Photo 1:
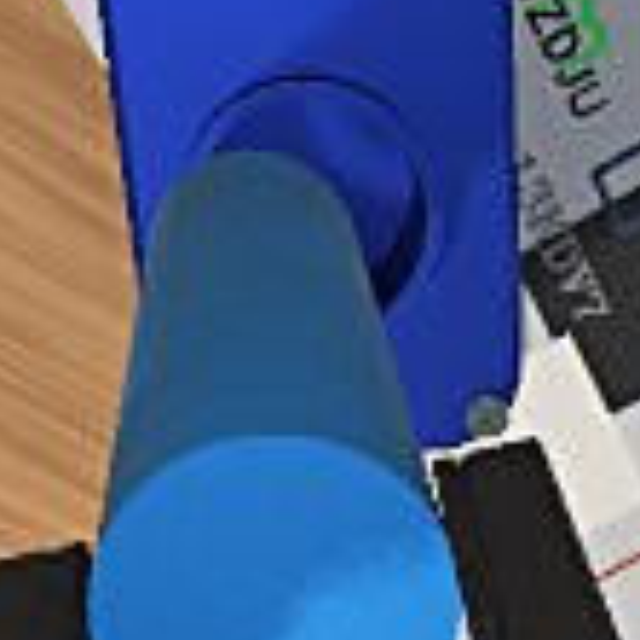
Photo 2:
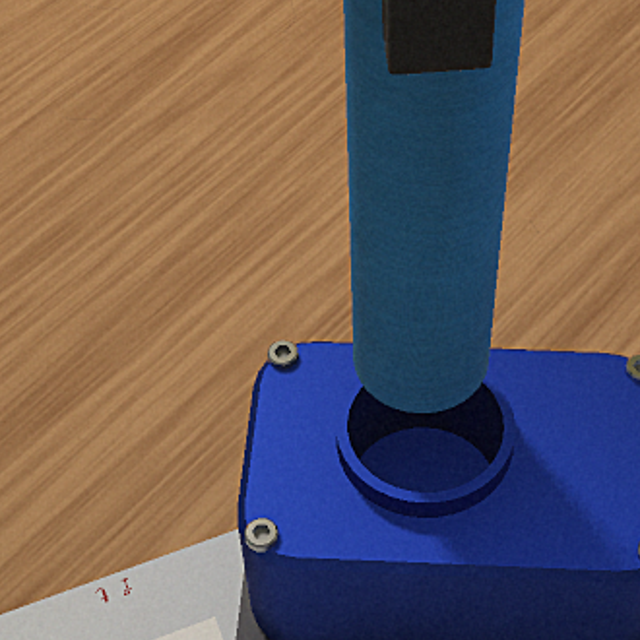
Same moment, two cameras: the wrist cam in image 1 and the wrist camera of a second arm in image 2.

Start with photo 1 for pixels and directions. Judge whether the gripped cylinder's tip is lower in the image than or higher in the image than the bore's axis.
lower
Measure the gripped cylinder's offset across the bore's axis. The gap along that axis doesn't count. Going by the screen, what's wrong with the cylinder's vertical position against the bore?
It's low
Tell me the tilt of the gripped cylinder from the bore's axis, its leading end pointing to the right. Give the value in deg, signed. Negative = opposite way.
-1
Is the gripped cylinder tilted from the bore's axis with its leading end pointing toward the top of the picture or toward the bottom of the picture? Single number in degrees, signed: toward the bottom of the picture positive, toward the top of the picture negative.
0
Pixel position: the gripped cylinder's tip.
(254, 258)
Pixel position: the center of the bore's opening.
(311, 221)
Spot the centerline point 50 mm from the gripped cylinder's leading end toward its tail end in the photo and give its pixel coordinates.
(262, 381)
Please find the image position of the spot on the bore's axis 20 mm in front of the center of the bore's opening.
(316, 258)
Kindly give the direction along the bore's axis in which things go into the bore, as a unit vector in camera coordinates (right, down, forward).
[-0.12, -0.48, 0.87]
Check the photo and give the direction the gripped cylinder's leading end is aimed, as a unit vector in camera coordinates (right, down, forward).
[-0.14, -0.47, 0.87]
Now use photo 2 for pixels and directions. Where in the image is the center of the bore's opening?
(425, 424)
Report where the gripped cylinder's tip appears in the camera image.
(421, 355)
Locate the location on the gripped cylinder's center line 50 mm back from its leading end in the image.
(427, 178)
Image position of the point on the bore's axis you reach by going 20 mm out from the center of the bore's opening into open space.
(427, 363)
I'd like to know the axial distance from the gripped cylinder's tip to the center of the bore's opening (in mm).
11.9 mm
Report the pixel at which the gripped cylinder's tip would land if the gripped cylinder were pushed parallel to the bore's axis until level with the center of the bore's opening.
(420, 391)
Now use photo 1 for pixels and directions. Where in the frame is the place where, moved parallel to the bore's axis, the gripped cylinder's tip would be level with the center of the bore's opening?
(254, 236)
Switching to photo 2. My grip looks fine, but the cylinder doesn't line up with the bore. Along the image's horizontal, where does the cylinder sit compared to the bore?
To the left of it.
